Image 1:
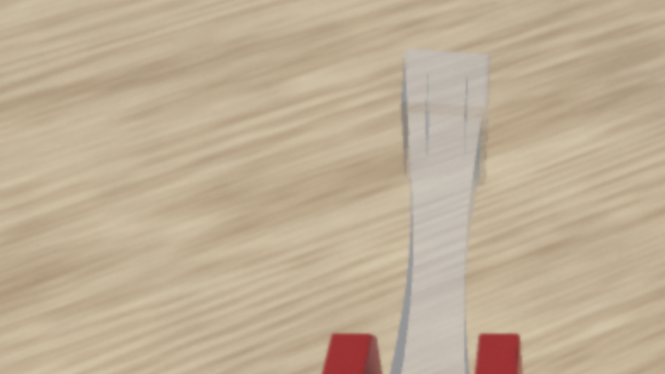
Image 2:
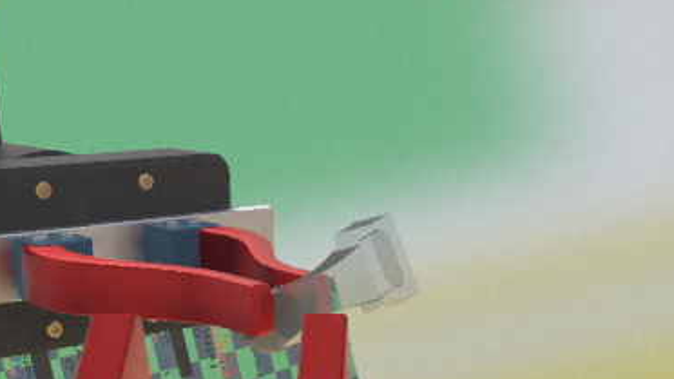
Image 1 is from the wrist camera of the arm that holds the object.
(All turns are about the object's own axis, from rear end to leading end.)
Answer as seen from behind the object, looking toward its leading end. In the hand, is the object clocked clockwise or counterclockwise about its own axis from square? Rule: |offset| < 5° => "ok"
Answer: clockwise
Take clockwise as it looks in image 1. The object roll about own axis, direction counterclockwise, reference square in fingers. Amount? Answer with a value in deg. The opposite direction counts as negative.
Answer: -6.5
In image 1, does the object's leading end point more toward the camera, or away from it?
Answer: away
